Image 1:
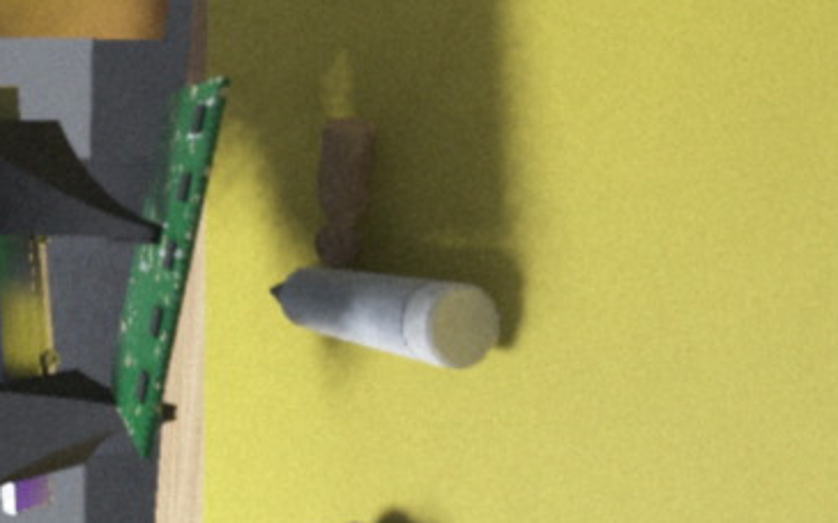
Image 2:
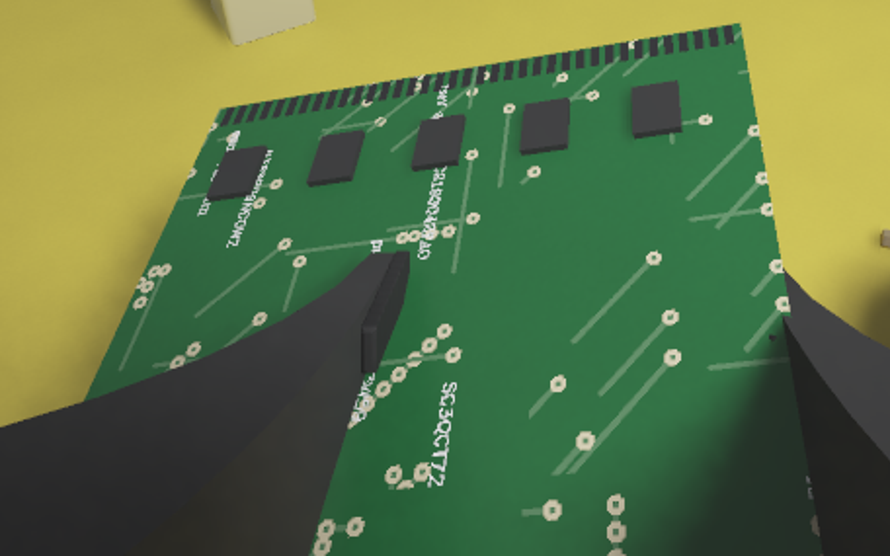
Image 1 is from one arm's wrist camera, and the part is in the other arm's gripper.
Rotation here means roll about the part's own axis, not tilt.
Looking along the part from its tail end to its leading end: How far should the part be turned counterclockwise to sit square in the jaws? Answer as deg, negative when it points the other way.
-15
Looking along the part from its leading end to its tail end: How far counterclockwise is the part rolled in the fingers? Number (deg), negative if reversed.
-15
